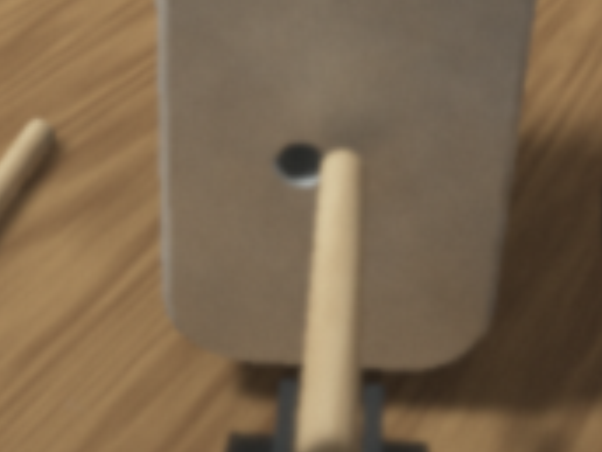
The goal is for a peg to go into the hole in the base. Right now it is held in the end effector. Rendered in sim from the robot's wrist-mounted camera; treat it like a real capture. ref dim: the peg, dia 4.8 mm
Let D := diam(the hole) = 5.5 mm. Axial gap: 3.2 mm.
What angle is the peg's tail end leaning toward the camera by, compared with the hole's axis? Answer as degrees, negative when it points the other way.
8
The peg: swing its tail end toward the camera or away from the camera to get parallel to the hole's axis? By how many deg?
8 degrees away
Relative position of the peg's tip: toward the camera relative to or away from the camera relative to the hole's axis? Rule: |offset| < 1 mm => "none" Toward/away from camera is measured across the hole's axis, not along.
Toward
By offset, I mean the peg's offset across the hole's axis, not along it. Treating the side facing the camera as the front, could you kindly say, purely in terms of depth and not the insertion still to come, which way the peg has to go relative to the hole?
Toward the back
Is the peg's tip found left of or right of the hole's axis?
Right
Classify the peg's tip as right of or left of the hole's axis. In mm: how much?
5 mm right
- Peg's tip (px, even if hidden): (343, 167)
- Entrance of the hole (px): (300, 164)
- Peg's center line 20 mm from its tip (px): (337, 282)
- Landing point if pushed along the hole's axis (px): (344, 149)
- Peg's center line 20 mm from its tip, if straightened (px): (334, 305)
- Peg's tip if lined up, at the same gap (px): (298, 183)
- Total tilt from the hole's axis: 8 degrees
